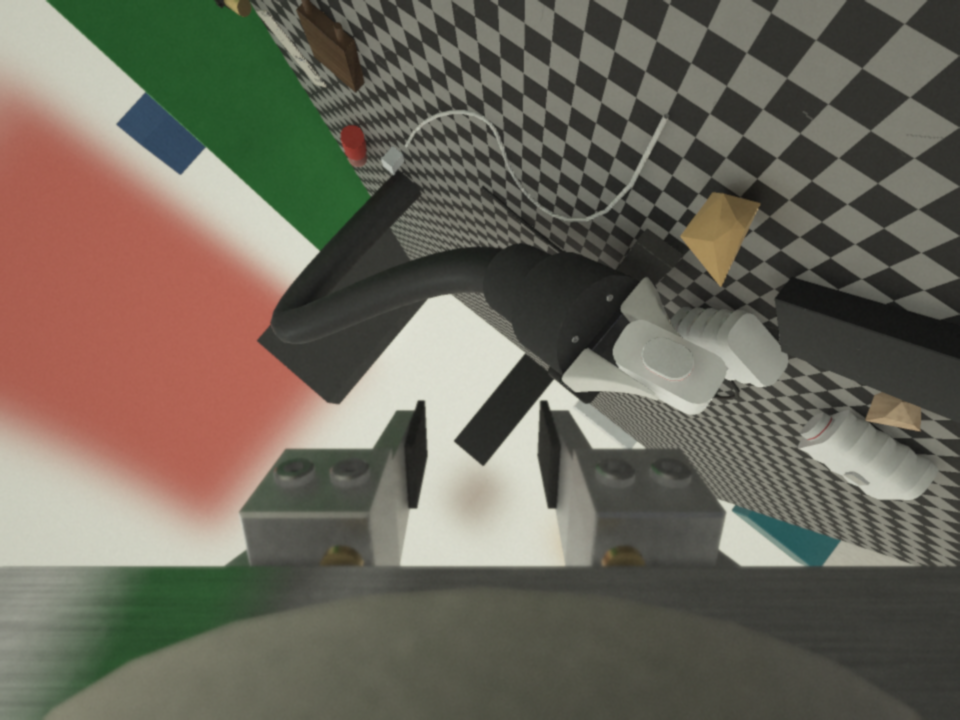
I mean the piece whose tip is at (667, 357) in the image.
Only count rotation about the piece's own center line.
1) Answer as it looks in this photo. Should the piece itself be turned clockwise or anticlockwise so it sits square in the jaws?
clockwise
